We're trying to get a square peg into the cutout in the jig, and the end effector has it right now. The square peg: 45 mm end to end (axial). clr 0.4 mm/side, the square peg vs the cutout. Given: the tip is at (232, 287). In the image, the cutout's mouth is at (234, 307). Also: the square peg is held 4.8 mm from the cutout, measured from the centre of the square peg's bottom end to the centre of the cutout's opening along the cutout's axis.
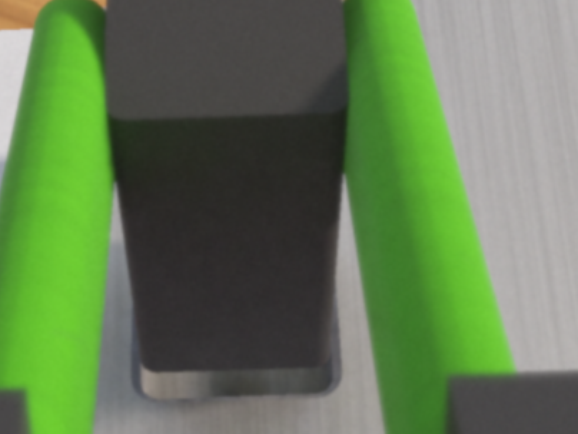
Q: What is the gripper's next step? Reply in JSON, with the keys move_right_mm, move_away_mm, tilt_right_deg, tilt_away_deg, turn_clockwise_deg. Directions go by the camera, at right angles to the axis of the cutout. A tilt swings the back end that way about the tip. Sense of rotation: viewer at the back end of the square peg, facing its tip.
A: {"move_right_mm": 0.1, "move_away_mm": 0.2, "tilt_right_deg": 0, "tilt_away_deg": 0, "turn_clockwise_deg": 0}

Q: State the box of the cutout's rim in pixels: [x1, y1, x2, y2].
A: [140, 224, 334, 395]

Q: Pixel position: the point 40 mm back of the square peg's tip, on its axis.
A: (225, 55)

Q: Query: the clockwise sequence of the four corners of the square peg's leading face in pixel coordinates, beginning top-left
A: (140, 212), (320, 206), (330, 367), (140, 373)

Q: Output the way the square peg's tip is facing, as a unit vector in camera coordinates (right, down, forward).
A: [0.04, 0.51, 0.86]

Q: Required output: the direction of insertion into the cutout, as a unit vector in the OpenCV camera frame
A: [0.04, 0.51, 0.86]

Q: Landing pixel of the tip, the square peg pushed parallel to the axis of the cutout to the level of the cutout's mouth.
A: (233, 309)

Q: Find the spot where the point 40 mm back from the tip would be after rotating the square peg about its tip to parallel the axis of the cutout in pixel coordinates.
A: (224, 55)

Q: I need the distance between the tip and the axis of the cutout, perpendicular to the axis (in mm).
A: 0.3 mm

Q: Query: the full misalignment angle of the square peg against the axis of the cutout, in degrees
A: 0°
